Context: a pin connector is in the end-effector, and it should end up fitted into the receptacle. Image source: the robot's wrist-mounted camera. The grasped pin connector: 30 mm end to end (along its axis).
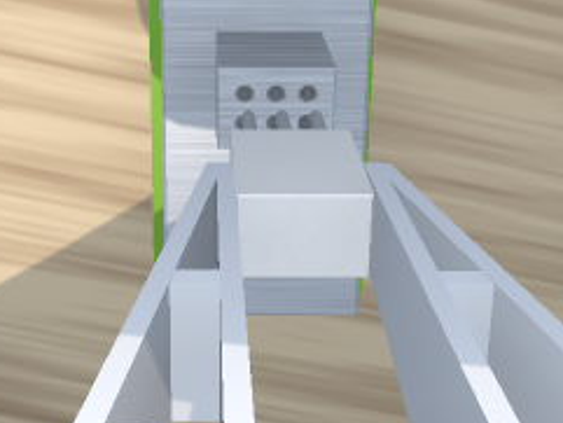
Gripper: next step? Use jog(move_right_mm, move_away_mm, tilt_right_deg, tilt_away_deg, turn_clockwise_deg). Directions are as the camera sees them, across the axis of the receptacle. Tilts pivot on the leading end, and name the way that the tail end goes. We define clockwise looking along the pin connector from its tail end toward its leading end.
jog(-0.2, 0.0, 0, 0, 0)

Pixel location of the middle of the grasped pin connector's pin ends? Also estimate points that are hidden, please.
(281, 131)

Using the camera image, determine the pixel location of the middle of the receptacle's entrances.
(276, 109)

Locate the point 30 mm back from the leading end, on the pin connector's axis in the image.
(303, 235)

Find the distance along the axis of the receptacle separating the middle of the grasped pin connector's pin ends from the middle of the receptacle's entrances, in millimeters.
8.8 mm

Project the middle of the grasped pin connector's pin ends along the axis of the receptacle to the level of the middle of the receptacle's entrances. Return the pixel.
(277, 109)

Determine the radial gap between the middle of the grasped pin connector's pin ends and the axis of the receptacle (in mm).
0.2 mm
